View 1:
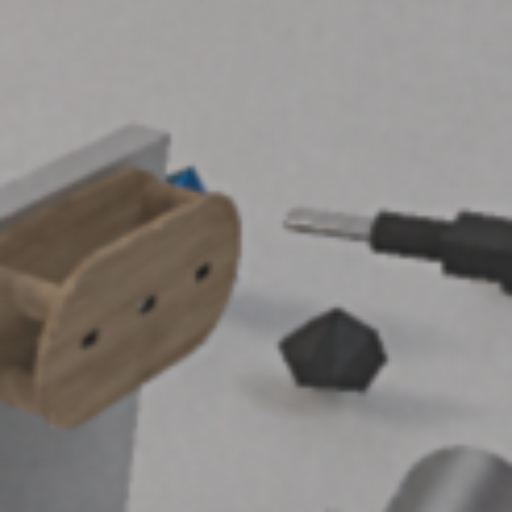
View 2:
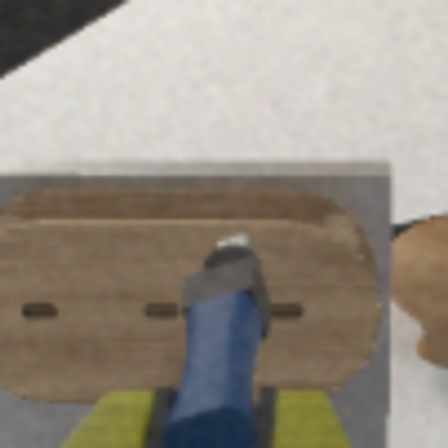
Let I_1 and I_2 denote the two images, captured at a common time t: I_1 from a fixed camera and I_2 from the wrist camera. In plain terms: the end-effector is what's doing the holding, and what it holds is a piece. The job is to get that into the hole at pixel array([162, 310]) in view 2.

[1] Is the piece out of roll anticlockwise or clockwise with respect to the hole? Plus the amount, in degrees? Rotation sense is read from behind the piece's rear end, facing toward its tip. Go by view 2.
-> Can't tell exactly from this view: somewhere between 8° clockwise and 25° anticlockwise. A closer look or another angle would help.
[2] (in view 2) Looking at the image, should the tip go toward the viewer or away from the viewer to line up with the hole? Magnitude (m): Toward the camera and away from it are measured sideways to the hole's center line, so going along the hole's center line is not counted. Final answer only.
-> 0.016 m away
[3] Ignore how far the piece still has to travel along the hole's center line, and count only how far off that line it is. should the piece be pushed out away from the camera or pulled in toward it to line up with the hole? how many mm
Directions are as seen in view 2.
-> pushed out away from the camera, 16 mm
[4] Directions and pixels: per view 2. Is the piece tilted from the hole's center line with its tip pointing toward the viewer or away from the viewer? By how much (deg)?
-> 8° away
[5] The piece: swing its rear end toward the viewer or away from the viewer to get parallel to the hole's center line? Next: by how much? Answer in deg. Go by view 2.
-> 8° away
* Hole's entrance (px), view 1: [148, 304]
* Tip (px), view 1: [287, 217]
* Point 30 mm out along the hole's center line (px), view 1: [349, 371]
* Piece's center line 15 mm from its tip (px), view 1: [393, 233]
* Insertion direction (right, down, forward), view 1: [-0.82, -0.28, 0.51]
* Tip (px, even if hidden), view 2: [234, 243]
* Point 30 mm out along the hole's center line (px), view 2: [138, 414]
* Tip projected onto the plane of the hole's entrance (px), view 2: [240, 204]
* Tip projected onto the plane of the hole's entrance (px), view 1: [195, 190]
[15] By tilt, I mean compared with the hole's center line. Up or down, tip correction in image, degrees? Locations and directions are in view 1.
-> Up 7°
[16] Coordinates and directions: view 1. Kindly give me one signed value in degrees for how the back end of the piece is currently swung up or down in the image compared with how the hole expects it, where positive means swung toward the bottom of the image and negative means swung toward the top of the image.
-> -7°
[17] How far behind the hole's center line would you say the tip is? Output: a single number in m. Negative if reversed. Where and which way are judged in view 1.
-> 0.003
